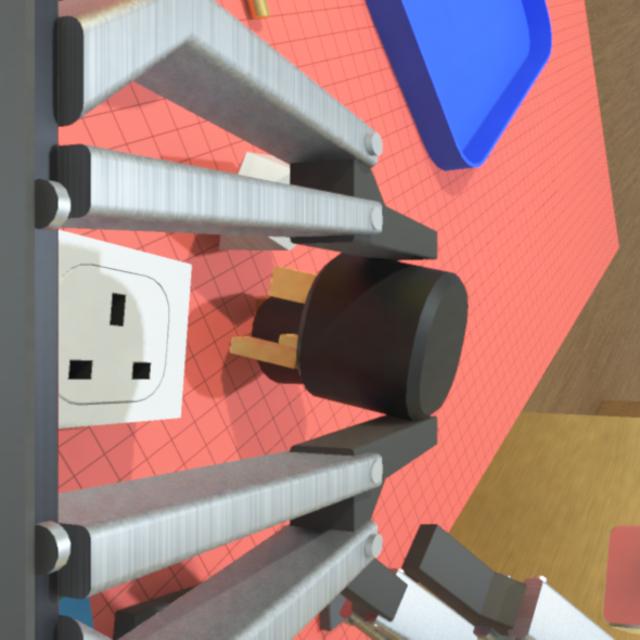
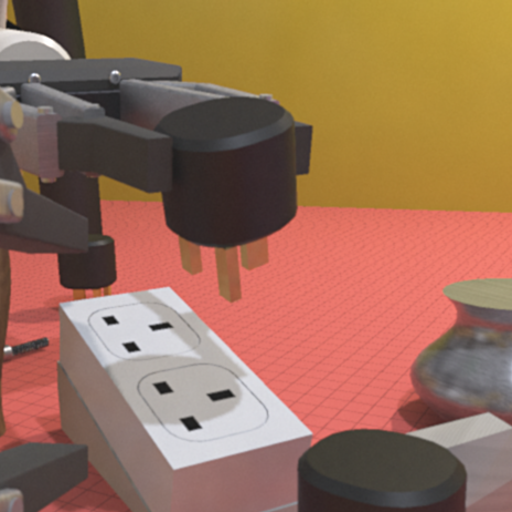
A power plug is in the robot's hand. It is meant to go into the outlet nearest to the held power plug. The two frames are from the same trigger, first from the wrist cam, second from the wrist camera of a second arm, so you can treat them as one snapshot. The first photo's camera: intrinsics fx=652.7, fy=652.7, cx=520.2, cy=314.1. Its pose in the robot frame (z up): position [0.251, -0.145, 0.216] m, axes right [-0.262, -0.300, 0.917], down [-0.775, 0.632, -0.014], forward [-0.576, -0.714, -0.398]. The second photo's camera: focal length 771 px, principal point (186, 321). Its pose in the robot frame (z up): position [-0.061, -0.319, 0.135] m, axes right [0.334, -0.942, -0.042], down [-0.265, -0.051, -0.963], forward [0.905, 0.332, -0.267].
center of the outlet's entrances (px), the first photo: (115, 336)
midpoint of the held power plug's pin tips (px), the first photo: (268, 307)
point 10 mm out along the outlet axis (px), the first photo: (147, 336)
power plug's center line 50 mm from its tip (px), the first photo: (442, 347)
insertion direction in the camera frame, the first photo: [-0.99, -0.01, 0.16]
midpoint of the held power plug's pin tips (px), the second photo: (236, 273)
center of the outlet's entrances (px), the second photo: (201, 399)
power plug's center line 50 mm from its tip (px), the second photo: (221, 119)
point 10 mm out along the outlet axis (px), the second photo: (204, 374)
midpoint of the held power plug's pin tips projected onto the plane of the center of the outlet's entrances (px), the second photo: (222, 394)
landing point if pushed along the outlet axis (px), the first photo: (117, 306)
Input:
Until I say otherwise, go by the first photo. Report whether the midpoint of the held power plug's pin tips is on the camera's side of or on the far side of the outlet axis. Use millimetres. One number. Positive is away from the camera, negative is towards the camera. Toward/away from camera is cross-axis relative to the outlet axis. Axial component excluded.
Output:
0.4
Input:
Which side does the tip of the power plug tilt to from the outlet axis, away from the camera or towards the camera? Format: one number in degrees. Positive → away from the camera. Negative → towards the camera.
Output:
1
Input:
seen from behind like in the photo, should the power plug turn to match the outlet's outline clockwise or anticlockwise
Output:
clockwise
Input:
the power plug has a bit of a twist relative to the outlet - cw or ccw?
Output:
ccw
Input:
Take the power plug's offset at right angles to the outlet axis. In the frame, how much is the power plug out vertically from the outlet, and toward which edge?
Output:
8.4 mm, toward the top edge
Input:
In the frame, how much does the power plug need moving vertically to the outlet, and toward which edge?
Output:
8.4 mm, toward the bottom edge
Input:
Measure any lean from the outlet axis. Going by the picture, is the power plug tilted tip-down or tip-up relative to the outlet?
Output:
tip-up
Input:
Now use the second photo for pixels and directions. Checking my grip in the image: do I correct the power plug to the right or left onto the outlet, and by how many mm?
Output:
Left, 7.1 mm
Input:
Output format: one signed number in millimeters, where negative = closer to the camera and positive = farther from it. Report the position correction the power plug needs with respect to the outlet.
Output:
-4.5
